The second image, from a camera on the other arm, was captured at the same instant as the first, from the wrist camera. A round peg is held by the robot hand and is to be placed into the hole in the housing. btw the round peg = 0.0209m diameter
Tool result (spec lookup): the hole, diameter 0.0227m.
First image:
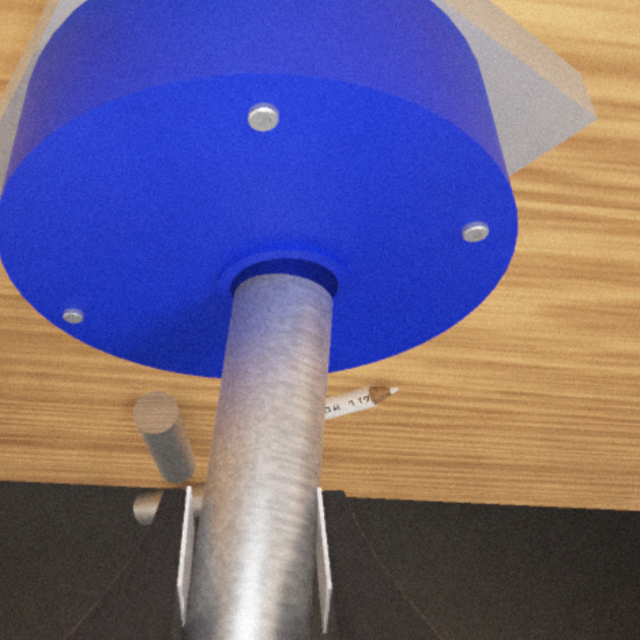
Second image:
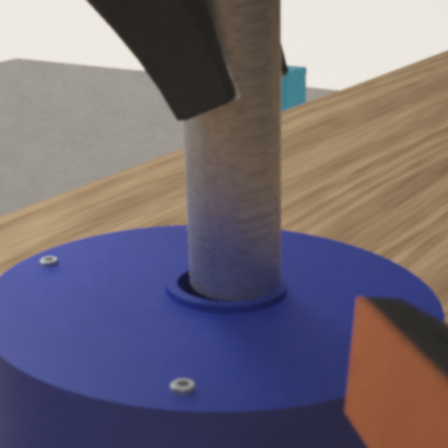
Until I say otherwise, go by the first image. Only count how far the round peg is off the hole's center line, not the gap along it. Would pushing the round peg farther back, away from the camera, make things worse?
Yes
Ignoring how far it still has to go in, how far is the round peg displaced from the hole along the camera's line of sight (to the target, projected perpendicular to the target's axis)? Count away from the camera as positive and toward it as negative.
+2.4 mm
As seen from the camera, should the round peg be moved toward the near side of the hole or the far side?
near
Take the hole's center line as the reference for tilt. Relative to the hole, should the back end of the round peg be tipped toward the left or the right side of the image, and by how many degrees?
Toward the right side, 7 degrees
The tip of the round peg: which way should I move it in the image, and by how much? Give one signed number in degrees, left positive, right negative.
7°
